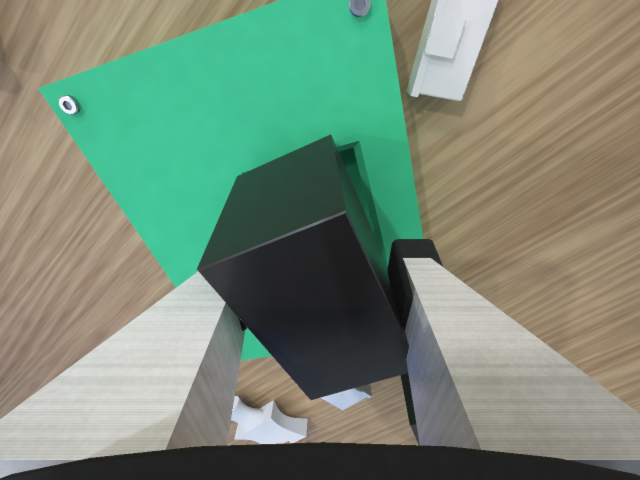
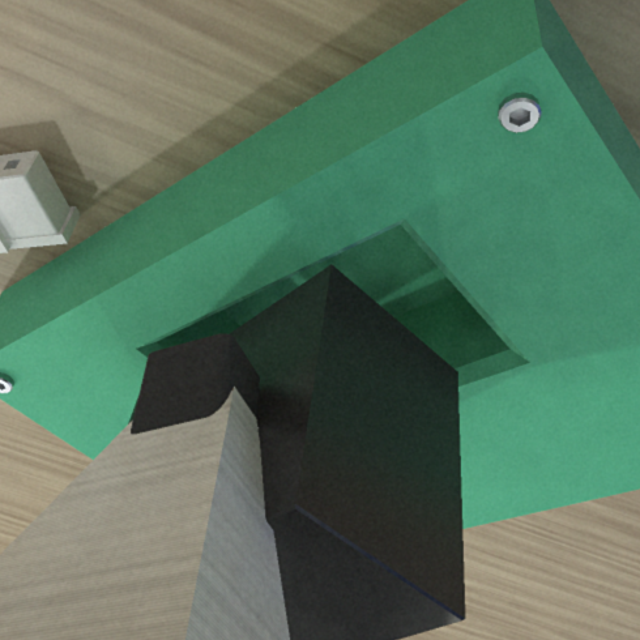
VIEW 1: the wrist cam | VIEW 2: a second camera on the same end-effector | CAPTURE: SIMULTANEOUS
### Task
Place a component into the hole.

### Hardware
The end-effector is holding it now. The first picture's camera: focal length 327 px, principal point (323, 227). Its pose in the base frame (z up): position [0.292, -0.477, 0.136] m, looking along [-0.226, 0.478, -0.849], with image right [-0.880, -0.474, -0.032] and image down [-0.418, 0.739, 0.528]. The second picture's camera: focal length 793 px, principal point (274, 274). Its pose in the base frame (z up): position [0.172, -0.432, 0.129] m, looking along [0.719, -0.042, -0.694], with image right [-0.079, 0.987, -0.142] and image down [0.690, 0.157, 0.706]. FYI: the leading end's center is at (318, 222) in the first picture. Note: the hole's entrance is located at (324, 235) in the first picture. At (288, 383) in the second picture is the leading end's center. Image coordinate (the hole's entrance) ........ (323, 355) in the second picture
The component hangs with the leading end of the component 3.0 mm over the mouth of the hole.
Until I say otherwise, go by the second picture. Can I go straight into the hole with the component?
No. Swing the component's tail end 4.3 deg further from the camera, pivoting on its leading end. Roll it 7.5 deg clockwise, as seen from its tail end. Shift the component 4.8 mm to the right and 4.3 mm nearer to the camera. Then guide it straight in.
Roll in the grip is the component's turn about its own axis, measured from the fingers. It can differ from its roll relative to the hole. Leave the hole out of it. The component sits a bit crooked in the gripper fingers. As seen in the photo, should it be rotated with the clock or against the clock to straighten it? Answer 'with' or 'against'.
with
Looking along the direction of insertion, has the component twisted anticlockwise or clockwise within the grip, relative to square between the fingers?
anticlockwise
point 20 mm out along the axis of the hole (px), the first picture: (322, 278)
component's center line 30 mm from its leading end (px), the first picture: (322, 298)
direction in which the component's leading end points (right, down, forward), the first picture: [-0.04, -0.55, 0.84]
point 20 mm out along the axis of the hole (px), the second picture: (309, 469)
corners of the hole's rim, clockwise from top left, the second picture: (152, 351), (399, 234), (511, 359), (268, 442)
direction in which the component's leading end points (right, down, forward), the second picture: [0.15, -0.65, 0.74]
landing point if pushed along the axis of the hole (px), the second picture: (291, 367)
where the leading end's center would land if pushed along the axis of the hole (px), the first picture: (319, 217)
